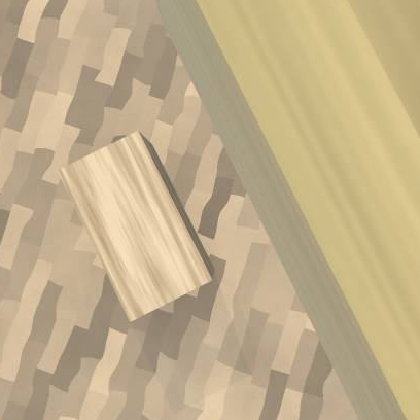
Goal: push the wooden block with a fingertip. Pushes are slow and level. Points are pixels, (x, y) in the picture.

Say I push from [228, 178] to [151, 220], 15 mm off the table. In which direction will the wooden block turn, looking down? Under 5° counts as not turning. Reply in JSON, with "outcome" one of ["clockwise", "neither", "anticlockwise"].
{"outcome": "neither"}

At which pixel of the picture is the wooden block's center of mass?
[142, 224]

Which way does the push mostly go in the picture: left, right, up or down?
left
